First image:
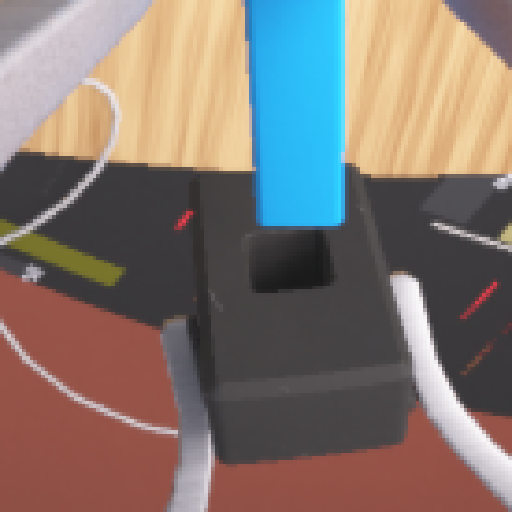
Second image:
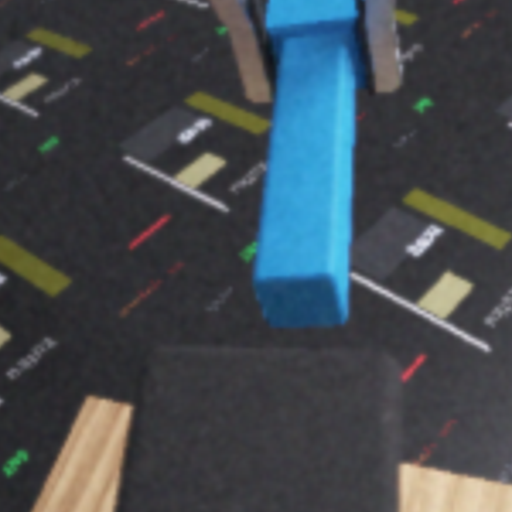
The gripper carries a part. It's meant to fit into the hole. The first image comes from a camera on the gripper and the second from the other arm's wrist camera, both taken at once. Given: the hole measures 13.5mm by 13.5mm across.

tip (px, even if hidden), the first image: (300, 198)
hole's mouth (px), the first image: (288, 259)
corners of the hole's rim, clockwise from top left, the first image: (243, 234), (322, 226), (335, 284), (251, 293)
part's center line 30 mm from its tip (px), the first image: (296, 47)
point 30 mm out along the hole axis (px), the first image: (283, 134)
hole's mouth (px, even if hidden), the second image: (281, 445)
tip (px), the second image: (300, 304)
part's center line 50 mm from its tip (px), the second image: (316, 91)
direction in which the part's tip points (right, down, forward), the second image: [-0.08, 0.84, -0.53]
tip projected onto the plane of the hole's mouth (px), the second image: (290, 426)
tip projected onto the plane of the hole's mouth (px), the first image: (302, 282)
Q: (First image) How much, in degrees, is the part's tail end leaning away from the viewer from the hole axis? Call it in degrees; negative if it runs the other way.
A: 0
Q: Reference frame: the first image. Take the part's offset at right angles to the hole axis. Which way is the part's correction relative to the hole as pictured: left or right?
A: Left
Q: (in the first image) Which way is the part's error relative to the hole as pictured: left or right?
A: Right
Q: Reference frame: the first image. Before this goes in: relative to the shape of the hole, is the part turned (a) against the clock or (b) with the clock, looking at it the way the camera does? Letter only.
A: b
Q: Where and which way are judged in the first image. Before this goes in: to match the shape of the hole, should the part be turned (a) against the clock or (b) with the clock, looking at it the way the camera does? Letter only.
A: a
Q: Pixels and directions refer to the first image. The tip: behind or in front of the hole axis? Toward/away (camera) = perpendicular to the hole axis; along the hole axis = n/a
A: in front
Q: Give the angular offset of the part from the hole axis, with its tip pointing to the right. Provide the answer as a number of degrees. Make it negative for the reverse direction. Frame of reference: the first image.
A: 0
